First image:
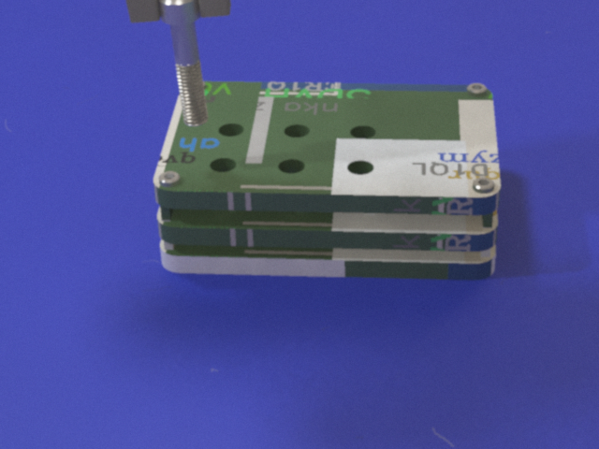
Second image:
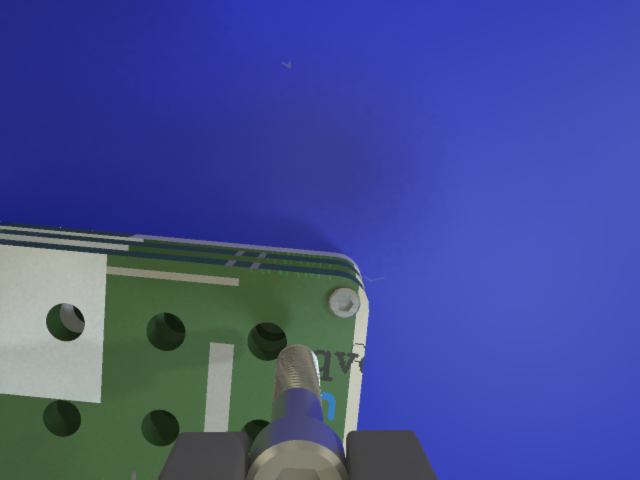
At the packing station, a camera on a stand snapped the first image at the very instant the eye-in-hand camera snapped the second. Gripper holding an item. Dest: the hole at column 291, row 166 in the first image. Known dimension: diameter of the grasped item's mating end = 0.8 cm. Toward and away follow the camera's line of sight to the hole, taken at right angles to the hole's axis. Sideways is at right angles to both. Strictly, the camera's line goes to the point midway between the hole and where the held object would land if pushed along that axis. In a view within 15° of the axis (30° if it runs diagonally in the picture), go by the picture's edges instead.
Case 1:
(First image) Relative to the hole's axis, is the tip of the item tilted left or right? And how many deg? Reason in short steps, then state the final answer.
Tip at (196, 120)
30 mm back along its center line: (184, 36)
If it were straight, that would be at (189, 35)
The difference has a component of 5.2 px left
At about 3.27 px/mm, that's 5.2 / 3.27 = 1.6 mm
Its back end leans asin(1.6 / 30) = 3° that way, so its tip points right
=> 3° right
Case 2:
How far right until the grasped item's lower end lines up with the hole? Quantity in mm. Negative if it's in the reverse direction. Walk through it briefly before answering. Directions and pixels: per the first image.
Tip at (196, 120), hole at (291, 166)
Gap along the axis ≈ 17.9 mm
Pushed straight in, it lands at (199, 167)
Its miss has a component of 91.6 px left
Scale that way ≈ 3.06 px/mm
Offset = 91.6 / 3.06 = 29.9 mm
=> 29.9
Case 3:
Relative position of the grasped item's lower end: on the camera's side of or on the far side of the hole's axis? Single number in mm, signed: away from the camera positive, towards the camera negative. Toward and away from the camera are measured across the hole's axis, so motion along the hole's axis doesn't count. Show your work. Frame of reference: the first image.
The first image: tip at (196, 120), hole at (291, 166)
The second image: tip at (297, 363), hole at (165, 331)
Let g be the gap along the axis, d the offset away from the first image's camera, and s the offset to the right in the first image
s ≈ -29.9 mm
In the first image it looks 15.5 mm out along the axis: 0.85 g + 0.53 d + 0.02 s = 15.5
In the second image it looks 22.1 mm across the axis (right is positive): 0.72 d - 0.69 s = 22.1
Solving: g = 17.7 mm, d = 2.0 mm
=> 2.0
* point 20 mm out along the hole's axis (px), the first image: (289, 113)
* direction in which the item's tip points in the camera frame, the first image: [0.08, 0.82, 0.57]
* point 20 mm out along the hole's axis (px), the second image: (137, 362)
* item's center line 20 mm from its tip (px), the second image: (297, 406)
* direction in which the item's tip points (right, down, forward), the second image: [-0.02, -0.13, 0.99]
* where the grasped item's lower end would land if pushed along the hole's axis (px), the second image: (301, 335)
